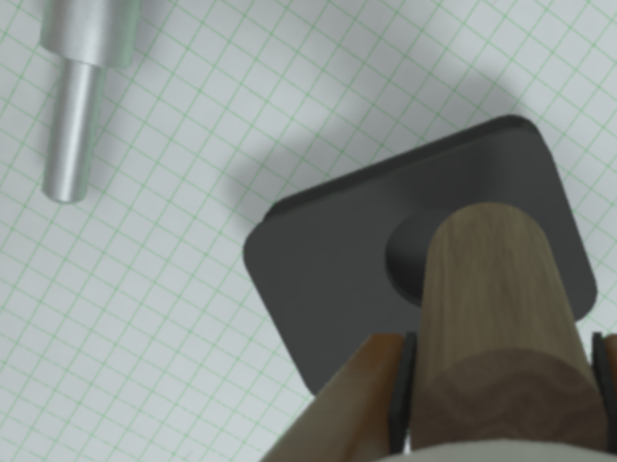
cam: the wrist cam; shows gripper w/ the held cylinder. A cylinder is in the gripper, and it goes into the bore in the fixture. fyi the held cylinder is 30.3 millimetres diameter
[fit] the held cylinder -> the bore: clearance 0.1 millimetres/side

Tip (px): (489, 262)
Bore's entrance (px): (437, 260)
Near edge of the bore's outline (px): (436, 209)
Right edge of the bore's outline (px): (490, 260)
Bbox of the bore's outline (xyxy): [384, 209, 490, 310]
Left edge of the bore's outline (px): (384, 261)
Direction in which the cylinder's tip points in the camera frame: [-0.05, -0.35, 0.94]
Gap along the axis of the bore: 35.4 mm
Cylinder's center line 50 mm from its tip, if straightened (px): (498, 346)
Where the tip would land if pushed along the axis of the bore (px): (484, 223)
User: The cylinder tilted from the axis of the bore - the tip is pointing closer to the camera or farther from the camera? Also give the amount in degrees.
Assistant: 0 degrees
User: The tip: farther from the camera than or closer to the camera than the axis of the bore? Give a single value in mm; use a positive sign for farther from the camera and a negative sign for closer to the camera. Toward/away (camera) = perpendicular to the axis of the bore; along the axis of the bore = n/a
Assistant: -11.1
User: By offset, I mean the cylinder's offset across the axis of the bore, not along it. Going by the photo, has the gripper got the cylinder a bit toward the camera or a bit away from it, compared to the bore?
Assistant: A bit toward the camera, 11.1 mm.
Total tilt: 0 degrees
